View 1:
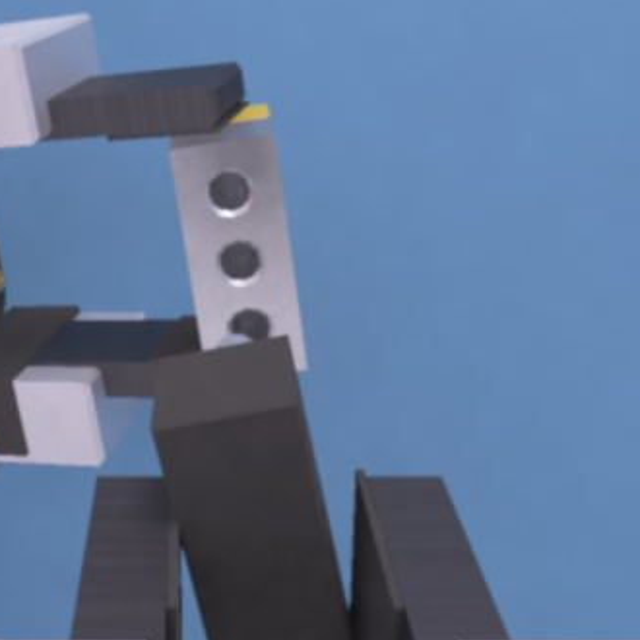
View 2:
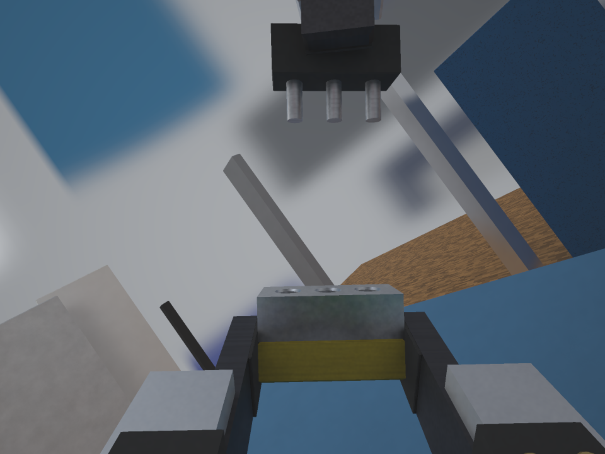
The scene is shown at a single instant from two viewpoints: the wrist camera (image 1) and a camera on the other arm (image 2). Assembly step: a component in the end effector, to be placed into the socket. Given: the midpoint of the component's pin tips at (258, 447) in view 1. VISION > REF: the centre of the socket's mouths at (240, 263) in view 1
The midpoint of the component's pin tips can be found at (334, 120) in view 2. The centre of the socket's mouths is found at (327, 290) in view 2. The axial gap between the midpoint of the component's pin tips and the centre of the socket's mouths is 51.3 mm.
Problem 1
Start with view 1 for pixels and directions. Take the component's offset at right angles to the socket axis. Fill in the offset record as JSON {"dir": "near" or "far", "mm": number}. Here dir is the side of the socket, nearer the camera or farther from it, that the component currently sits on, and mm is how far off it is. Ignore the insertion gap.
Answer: {"dir": "far", "mm": 3}
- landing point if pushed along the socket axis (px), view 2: (338, 289)
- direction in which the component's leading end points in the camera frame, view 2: [0.03, 1.00, 0.01]
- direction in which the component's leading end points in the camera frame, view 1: [0.05, -0.29, 0.96]
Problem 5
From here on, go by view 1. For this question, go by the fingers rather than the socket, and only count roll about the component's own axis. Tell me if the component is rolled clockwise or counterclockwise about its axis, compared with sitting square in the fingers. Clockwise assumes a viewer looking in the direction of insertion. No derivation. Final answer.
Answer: counterclockwise
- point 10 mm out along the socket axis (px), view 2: (327, 256)
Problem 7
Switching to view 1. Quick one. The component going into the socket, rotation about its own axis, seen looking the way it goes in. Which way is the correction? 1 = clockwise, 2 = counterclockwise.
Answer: 1
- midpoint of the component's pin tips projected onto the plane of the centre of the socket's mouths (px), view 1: (243, 282)
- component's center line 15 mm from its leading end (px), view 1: (262, 525)
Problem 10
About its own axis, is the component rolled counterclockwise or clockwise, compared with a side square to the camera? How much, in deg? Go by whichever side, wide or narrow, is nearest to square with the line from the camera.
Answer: 9° counterclockwise
